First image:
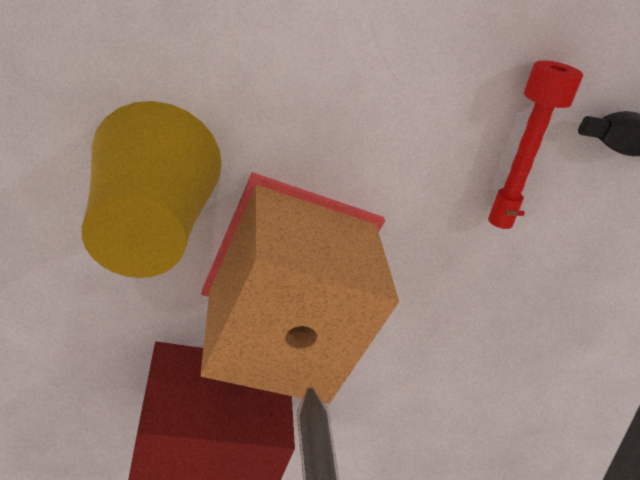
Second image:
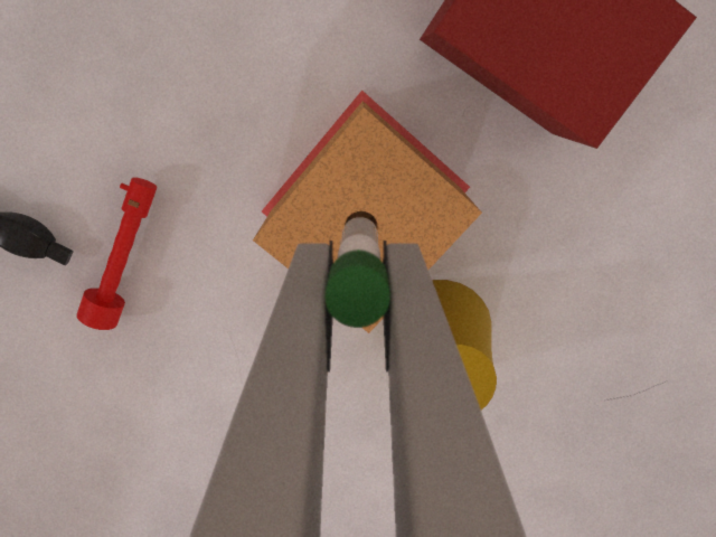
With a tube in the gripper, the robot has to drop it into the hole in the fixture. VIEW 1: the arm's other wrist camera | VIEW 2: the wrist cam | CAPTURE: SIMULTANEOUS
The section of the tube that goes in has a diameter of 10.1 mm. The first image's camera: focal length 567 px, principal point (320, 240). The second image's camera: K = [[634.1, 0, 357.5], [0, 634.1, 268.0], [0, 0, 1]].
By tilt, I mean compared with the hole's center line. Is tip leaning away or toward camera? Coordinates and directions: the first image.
toward
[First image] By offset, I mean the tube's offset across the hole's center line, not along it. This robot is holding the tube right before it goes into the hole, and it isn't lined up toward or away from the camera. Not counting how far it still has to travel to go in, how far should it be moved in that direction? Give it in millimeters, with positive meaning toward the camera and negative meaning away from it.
+4 mm
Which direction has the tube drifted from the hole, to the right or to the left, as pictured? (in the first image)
It has drifted to the right.
